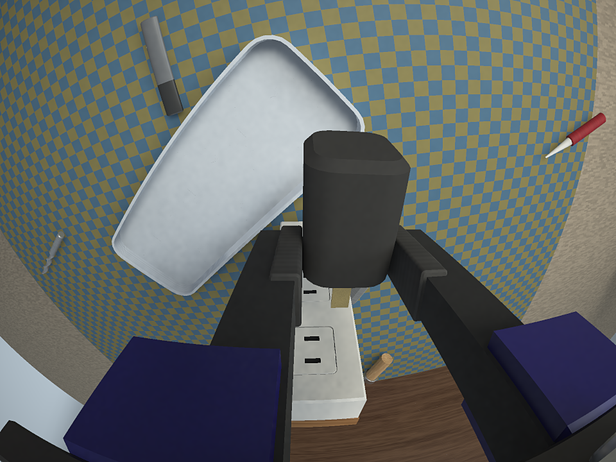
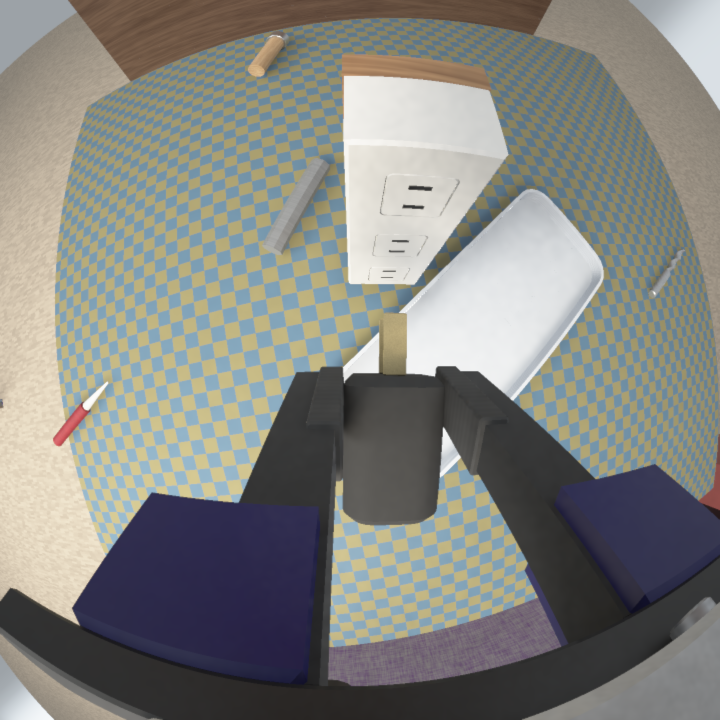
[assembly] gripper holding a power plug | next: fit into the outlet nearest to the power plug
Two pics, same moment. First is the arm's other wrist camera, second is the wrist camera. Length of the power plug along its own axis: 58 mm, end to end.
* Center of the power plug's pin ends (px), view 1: [337, 294]
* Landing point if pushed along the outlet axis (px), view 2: [387, 197]
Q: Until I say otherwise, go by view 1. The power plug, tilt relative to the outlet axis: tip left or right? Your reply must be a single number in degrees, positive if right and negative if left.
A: -1
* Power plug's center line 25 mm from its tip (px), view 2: [390, 401]
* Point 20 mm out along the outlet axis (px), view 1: [312, 325]
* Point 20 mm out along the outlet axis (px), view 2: [420, 253]
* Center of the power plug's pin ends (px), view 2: [392, 316]
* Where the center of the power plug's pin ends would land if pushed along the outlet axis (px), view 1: [331, 347]
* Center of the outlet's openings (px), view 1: [312, 349]
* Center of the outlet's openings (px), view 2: [416, 198]
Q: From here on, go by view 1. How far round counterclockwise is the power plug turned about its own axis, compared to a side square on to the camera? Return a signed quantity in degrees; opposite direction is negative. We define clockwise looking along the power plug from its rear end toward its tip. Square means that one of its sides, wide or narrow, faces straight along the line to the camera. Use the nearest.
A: 10
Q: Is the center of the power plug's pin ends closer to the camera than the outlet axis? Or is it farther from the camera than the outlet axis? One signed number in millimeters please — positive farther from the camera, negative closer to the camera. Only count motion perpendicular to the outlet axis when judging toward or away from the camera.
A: 1.7
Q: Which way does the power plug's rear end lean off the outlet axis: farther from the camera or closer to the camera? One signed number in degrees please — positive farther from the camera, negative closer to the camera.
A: 2
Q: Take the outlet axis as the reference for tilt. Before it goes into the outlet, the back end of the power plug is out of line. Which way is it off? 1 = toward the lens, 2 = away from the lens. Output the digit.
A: 2
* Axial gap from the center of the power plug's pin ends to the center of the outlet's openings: 39.5 mm
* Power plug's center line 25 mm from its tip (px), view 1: [344, 241]
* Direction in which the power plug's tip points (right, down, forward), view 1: [-0.02, 0.83, 0.56]
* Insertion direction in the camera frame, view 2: [-0.01, -1.00, -0.01]
